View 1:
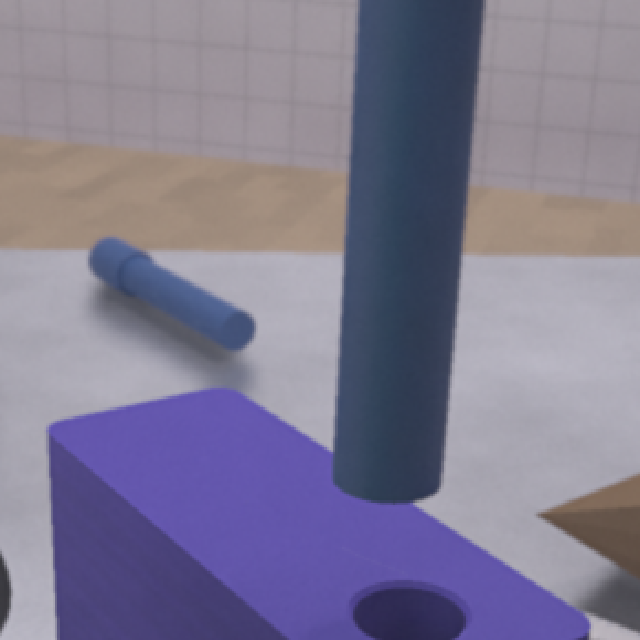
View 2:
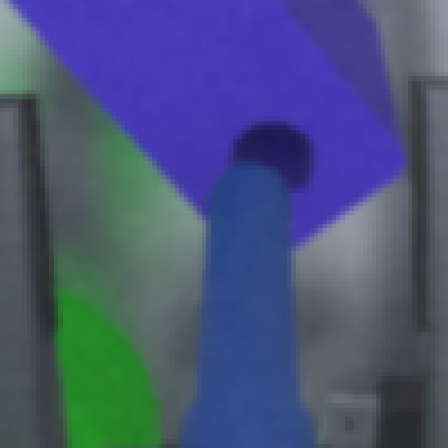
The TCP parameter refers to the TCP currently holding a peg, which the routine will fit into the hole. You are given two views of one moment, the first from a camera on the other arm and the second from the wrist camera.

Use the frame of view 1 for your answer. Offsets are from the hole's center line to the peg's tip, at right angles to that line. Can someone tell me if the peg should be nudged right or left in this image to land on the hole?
It should be nudged right.
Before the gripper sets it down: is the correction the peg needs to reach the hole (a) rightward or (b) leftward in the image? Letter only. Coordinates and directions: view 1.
a
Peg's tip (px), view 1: [386, 478]
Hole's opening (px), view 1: [409, 612]
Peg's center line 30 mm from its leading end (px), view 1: [411, 144]
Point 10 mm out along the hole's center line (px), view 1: [416, 516]
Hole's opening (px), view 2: [272, 162]
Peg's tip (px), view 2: [248, 201]
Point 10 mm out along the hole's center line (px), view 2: [272, 195]
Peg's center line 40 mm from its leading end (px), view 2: [247, 377]
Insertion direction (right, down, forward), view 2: [0.00, -0.38, 0.92]
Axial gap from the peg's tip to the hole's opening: 1.32 cm
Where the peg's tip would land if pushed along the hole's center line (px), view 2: [249, 157]
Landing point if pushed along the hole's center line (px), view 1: [378, 606]
